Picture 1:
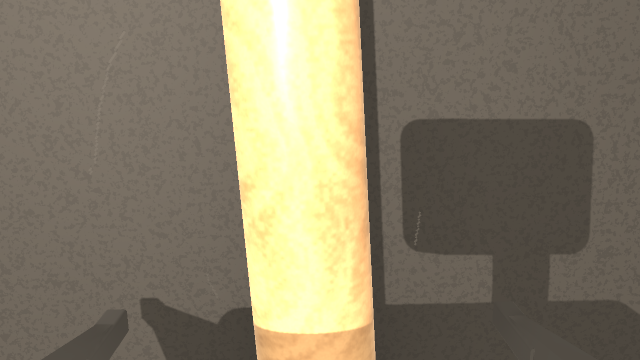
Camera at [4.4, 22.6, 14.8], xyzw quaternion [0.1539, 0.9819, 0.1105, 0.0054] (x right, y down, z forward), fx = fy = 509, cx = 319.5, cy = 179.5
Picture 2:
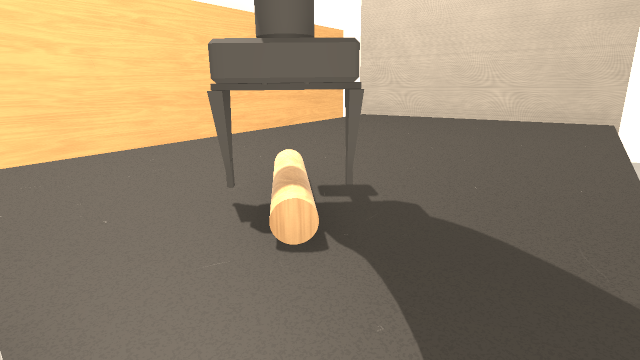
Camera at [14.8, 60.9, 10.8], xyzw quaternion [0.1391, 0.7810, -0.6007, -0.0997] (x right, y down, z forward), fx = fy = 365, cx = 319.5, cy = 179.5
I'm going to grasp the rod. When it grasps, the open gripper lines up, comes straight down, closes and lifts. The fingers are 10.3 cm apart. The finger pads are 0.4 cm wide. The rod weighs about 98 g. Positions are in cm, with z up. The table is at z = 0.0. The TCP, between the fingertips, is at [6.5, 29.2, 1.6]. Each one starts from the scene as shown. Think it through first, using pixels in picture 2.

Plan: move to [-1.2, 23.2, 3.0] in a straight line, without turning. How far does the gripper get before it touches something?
Path of the gripper's tip: [290, 185] to [341, 153]
Height above the table: 1.6 cm to 3.0 cm
After 6.1 cm, a finger hits the rod at [275, 163].
Answer: About 6.1 cm

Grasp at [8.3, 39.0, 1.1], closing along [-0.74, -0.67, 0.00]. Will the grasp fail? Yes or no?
Open fingertips: [253, 264] and [335, 208]
Their height above the table: 1.1 cm
Way in: clear.
The fingers overlap it by 2.1 cm from their tips.
They only catch its edge, so the first finger pushes it aside.
Answer: Yes
